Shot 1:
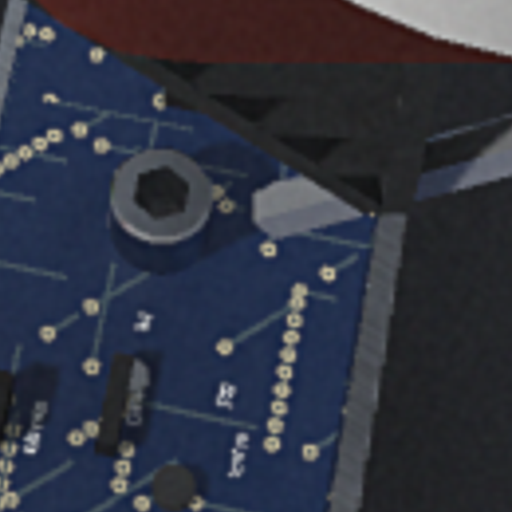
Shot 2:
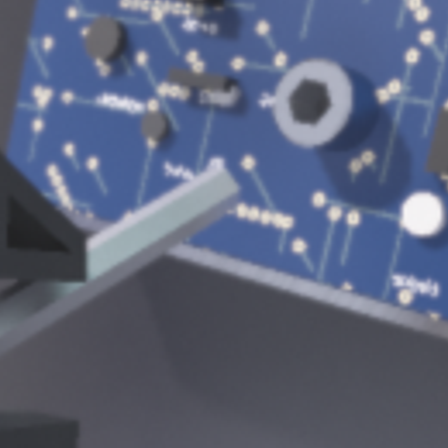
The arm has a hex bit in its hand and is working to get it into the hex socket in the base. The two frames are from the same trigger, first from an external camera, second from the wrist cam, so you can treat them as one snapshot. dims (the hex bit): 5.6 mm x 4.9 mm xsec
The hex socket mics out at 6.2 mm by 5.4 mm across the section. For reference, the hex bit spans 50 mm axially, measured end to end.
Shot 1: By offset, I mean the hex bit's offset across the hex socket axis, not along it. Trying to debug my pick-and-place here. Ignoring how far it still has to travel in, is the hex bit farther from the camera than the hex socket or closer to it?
Closer

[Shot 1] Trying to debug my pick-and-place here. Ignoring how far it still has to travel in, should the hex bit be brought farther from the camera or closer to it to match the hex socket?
Farther

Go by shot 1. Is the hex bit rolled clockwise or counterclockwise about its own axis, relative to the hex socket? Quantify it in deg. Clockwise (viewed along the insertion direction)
12° counterclockwise

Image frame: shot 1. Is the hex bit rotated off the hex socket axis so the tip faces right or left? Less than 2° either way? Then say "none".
left

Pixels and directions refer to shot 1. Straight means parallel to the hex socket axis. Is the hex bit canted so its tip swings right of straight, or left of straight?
Left

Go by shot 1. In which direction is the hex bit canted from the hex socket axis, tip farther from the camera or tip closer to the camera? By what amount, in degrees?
13° farther

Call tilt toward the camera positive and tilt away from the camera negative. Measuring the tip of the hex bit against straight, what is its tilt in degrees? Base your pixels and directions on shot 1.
-13°
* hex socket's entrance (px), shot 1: (161, 192)
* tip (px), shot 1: (273, 211)
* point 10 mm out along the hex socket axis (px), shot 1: (163, 147)
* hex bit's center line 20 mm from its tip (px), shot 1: (383, 180)
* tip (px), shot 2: (225, 187)
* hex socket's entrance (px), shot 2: (309, 101)
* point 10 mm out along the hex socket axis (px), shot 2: (265, 89)
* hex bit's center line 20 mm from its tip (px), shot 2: (98, 263)
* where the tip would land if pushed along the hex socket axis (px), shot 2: (262, 192)
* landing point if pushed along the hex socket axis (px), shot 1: (270, 248)

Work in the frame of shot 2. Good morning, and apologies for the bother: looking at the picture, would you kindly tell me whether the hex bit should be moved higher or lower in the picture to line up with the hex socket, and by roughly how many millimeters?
Higher, by 12 mm

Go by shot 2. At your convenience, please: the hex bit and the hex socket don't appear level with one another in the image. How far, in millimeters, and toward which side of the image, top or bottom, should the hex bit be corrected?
Toward the top, 12 mm
